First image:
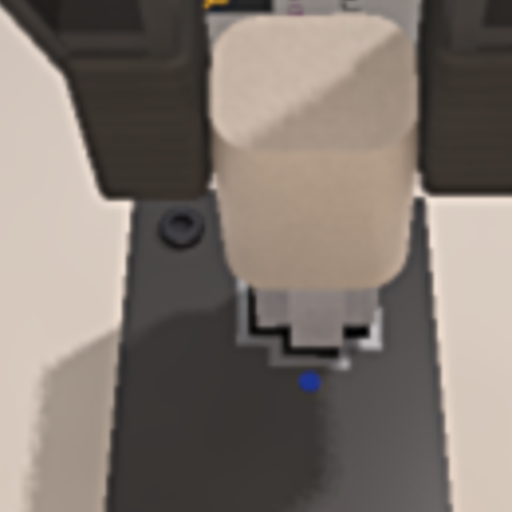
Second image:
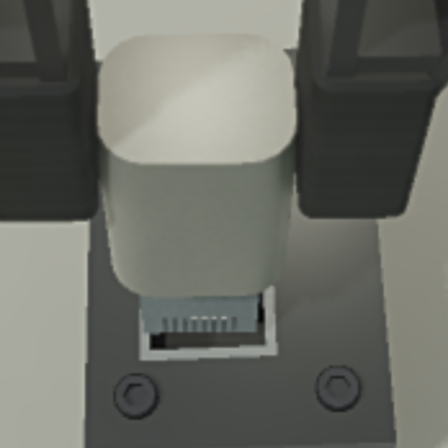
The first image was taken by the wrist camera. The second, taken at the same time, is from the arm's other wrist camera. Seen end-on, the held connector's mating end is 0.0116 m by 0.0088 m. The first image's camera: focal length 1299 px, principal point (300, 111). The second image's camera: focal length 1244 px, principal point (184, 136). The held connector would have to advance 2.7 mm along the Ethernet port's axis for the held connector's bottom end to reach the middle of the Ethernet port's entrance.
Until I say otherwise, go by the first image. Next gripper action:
Tilt the held connector's upper end 4 deg to the right and 7 deg further from the camera, pivoting on its tip. Shift the held connector 0.6 mm to the left. Then guide it straight in.
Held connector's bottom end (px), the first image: (316, 295)
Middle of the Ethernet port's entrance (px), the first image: (308, 306)
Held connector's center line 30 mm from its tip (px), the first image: (314, 139)
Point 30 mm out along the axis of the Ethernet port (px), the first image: (336, 122)
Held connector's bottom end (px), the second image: (199, 304)
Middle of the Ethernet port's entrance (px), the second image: (207, 315)
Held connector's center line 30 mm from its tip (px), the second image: (197, 153)
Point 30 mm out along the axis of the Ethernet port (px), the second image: (175, 206)
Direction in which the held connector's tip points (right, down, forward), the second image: [0.02, 0.54, 0.84]
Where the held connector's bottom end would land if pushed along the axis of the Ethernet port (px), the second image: (201, 312)
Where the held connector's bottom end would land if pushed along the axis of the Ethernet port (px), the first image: (314, 309)
